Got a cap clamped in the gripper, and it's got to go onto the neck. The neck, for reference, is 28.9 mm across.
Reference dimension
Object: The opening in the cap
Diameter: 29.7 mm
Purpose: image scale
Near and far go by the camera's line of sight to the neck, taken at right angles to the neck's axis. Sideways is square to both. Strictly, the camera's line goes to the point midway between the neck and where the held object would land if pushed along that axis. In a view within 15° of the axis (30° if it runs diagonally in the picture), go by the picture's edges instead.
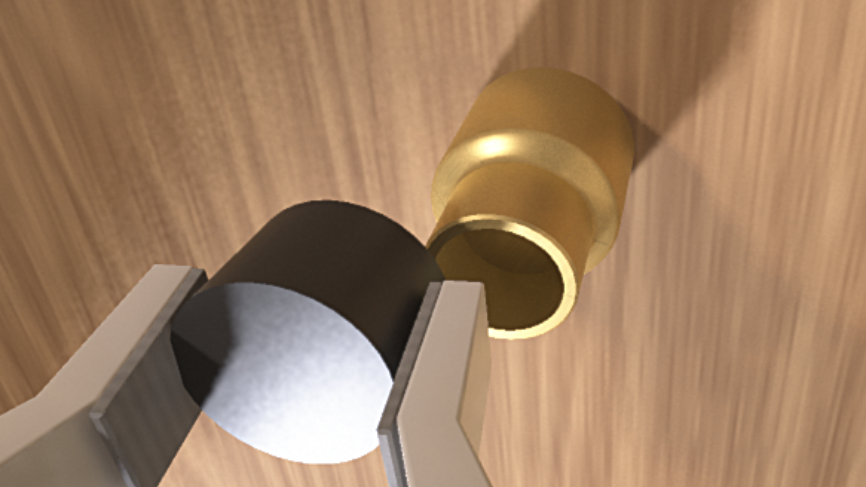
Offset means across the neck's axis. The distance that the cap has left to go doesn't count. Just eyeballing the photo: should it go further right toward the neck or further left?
It should go further right.

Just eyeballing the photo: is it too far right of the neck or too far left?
It's too far left.

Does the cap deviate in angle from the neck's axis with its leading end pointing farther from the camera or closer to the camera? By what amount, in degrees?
Farther, 2 deg

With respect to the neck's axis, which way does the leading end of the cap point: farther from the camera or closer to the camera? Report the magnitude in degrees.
Farther, 2 deg

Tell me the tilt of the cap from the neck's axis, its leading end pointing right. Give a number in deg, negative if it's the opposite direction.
5

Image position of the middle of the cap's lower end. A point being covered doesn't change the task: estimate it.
(352, 286)

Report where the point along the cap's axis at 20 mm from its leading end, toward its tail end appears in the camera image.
(290, 368)

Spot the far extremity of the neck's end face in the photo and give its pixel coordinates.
(472, 330)

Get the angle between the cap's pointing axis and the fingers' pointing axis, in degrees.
9 deg

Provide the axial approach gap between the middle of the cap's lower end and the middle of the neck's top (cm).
0.9 cm

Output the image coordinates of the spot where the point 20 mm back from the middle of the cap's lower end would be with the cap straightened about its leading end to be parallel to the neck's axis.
(299, 375)

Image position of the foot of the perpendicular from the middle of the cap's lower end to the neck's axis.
(485, 317)

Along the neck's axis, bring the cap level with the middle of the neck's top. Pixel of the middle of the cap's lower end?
(373, 252)
